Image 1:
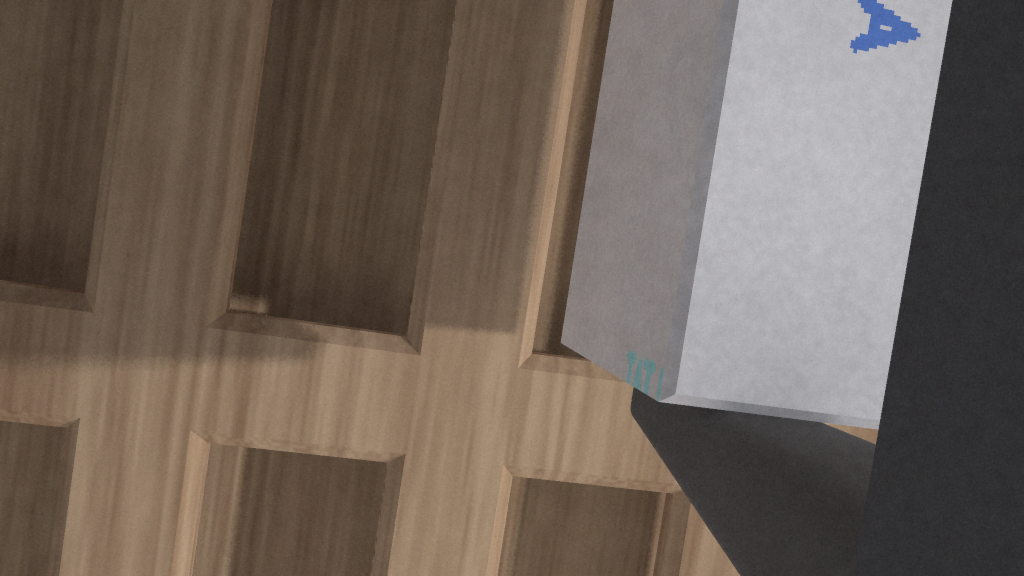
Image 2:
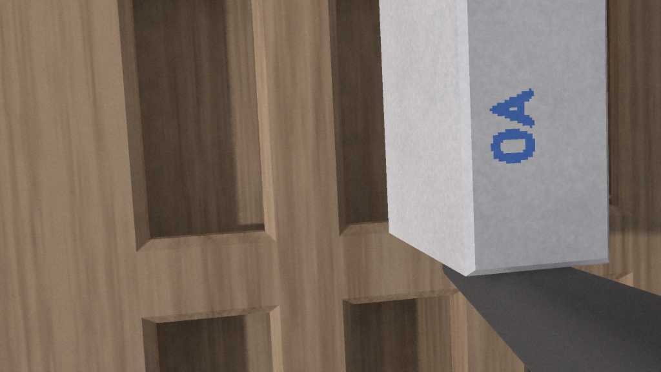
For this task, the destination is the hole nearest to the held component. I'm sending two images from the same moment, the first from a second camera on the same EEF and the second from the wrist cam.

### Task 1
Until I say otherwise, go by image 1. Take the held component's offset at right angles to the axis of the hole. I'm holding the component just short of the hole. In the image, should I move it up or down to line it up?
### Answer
down
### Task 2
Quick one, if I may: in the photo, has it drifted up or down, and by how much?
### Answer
Up, 2 mm
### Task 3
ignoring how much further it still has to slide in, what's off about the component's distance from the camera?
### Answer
it's too close
